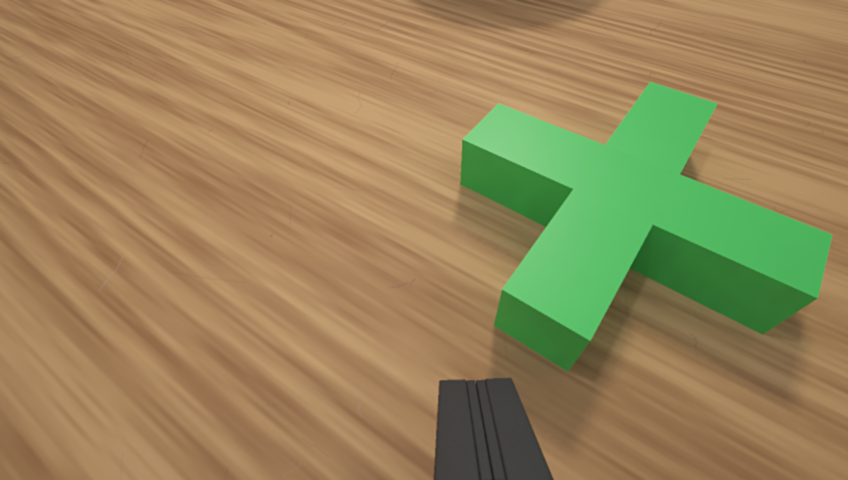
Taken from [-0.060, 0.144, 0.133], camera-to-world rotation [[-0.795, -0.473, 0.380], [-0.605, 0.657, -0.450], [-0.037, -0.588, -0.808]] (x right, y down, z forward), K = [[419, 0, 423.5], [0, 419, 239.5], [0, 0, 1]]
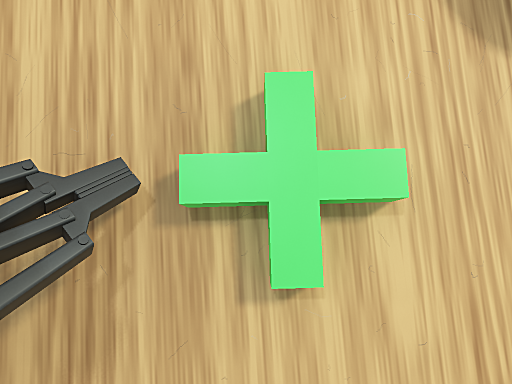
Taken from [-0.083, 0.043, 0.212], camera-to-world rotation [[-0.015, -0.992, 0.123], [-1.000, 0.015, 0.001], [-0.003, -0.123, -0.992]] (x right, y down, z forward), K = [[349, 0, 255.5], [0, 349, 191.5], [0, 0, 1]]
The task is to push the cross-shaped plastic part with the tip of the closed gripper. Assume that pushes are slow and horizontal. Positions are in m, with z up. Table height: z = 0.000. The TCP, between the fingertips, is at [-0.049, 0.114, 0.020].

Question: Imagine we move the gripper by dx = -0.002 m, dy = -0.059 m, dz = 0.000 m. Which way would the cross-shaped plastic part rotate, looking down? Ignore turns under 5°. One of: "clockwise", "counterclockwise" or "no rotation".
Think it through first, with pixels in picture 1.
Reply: The push goes from [475, 398] to [580, 251].
In picture 1, it goes mostly up.
The center of mass is at [615, 205]. Projected to the push's height, it's at [621, 192].
The push's line passes through the center of mass.
Pushing up, through the center of mass, slides it with almost no turn.
Answer: no rotation

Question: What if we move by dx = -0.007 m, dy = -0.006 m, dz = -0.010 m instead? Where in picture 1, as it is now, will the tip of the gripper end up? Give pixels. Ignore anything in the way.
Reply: [504, 406]
